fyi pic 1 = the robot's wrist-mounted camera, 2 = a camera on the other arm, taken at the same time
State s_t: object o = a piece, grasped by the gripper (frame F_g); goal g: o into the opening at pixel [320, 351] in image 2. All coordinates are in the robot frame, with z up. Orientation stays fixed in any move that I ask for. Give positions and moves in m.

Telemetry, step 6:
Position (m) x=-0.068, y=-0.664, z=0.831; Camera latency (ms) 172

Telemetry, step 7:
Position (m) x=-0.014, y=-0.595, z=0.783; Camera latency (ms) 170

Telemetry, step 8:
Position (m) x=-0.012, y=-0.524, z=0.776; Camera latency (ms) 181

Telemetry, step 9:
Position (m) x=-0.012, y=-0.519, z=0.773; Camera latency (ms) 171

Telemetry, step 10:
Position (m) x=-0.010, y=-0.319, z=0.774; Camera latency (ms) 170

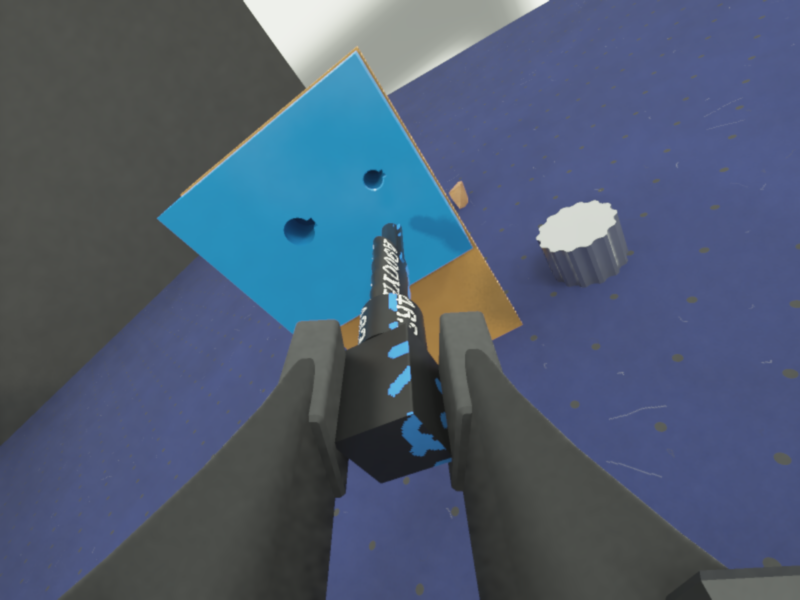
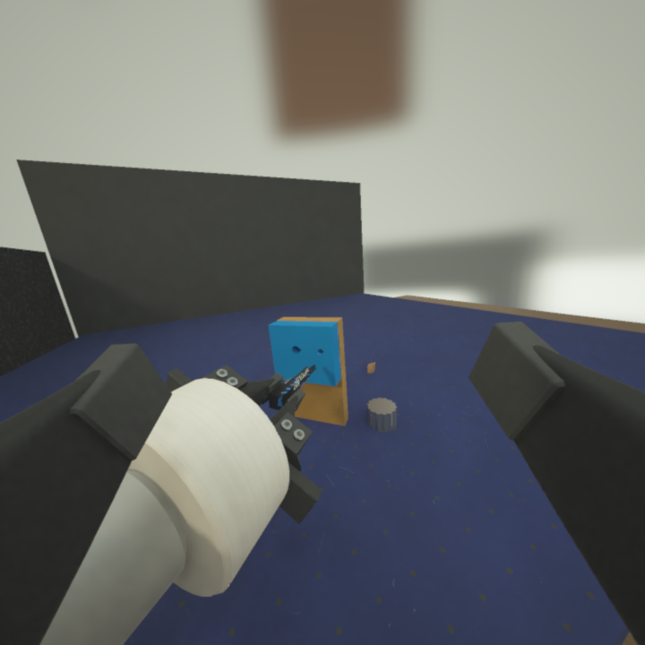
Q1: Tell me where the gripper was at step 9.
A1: x=-0.012, y=-0.519, z=0.773
